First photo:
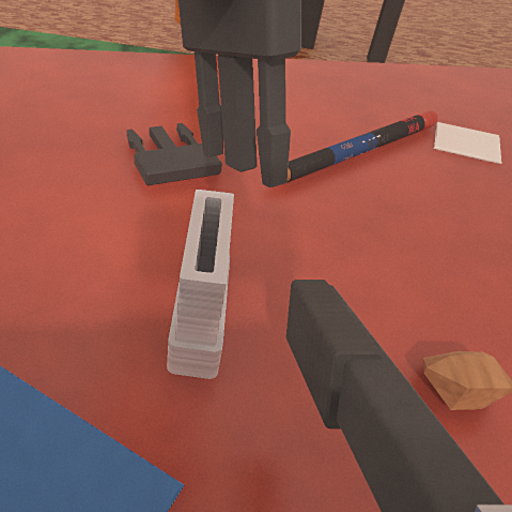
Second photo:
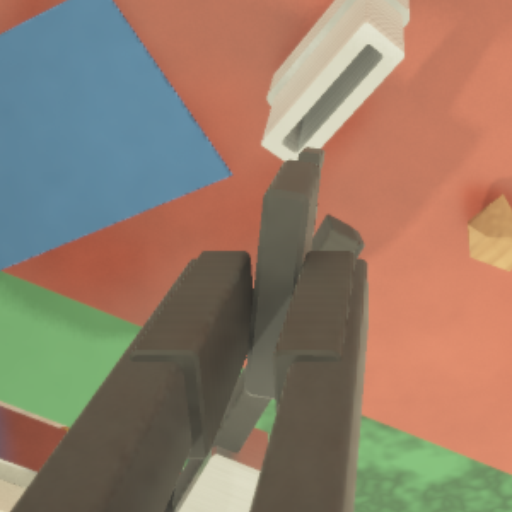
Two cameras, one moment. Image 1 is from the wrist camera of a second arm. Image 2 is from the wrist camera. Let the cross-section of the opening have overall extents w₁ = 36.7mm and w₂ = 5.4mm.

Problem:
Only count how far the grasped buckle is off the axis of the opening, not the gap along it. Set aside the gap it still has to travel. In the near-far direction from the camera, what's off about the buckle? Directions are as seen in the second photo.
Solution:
It's too far from the camera.
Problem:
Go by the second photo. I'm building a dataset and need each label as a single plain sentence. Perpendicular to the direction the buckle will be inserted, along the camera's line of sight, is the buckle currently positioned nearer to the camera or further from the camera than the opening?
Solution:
It is positioned further from the camera.
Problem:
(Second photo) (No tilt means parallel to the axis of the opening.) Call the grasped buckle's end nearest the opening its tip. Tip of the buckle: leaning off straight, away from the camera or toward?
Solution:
Away
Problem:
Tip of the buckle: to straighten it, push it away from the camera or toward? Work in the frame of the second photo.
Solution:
Toward
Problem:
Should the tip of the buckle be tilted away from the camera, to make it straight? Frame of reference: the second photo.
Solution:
No
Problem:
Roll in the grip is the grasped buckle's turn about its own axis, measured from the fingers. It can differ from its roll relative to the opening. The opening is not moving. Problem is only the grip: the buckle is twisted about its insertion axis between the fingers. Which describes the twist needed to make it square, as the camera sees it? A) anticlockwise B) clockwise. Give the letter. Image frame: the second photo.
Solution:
A
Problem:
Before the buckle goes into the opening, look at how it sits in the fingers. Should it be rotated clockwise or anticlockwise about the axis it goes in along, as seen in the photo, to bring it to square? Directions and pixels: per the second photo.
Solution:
It should be rotated anticlockwise.
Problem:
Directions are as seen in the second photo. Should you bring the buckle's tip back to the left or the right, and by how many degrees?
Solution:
The left, 4°
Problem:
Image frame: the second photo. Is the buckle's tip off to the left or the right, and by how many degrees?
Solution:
The right, 4°
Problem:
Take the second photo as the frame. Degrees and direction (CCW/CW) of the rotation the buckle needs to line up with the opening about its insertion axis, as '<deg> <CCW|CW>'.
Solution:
32 CW
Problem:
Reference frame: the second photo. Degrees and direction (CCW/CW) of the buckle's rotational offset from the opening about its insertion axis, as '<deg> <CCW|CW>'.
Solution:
32 CCW
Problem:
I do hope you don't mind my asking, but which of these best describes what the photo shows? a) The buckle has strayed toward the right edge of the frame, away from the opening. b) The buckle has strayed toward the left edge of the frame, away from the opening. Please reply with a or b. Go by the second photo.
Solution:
b
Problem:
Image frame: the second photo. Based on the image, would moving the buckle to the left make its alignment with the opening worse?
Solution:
Yes
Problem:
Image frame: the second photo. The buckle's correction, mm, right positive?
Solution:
1.7 mm
